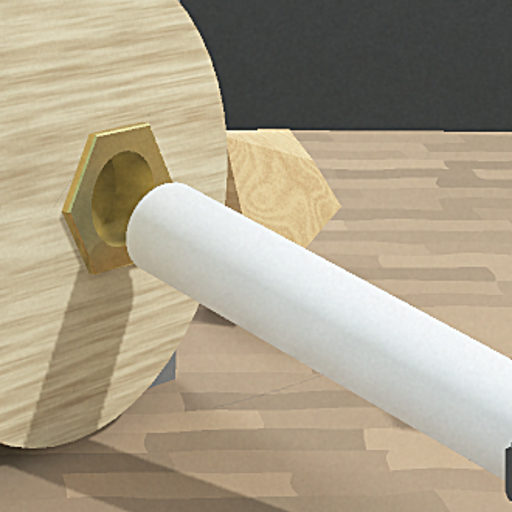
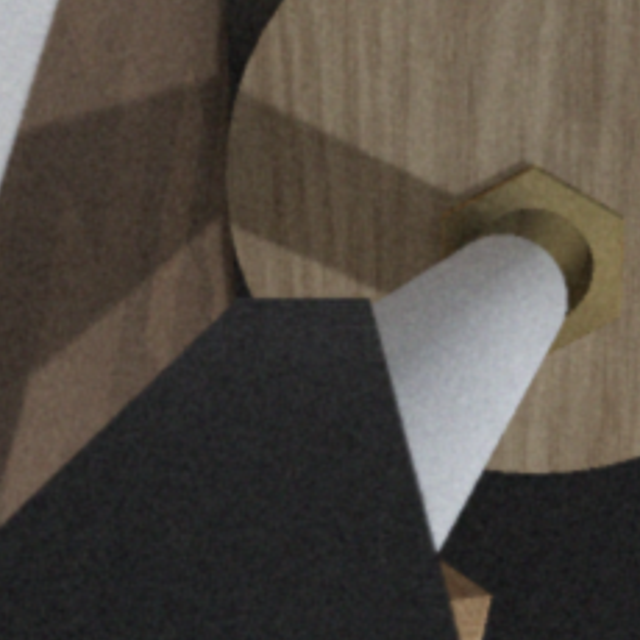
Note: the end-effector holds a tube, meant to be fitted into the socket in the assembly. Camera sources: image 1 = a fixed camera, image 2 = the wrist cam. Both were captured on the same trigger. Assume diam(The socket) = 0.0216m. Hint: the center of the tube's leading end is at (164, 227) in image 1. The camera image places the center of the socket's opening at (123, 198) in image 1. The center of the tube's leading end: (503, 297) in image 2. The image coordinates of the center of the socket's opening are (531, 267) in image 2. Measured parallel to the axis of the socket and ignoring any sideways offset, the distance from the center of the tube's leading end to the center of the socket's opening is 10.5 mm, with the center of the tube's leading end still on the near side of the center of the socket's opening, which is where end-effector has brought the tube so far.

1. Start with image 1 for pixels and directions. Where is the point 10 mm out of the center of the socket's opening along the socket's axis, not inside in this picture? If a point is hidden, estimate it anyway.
(158, 205)
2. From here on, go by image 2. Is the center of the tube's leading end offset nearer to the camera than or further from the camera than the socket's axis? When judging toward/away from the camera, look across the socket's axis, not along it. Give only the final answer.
Further
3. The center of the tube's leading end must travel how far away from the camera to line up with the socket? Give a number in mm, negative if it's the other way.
-1.0
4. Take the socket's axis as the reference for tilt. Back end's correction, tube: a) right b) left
a
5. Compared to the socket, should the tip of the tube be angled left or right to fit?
Left.
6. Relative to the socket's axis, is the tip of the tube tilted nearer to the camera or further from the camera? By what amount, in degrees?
14° further
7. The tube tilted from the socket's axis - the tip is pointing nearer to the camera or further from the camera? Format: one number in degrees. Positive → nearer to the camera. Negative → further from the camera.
-14
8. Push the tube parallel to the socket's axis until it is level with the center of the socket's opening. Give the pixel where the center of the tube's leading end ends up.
(501, 276)
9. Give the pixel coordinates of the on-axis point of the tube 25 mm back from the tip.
(483, 319)
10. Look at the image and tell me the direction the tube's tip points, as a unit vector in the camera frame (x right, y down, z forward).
[0.19, 0.00, 0.98]
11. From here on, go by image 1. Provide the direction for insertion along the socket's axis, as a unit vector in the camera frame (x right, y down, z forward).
[-0.85, -0.18, 0.50]
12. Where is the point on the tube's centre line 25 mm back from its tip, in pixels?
(235, 267)
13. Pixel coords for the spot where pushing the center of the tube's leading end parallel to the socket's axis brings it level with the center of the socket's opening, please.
(128, 220)
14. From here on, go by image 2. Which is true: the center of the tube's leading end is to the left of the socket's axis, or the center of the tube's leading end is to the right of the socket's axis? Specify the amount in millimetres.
5.3 mm left
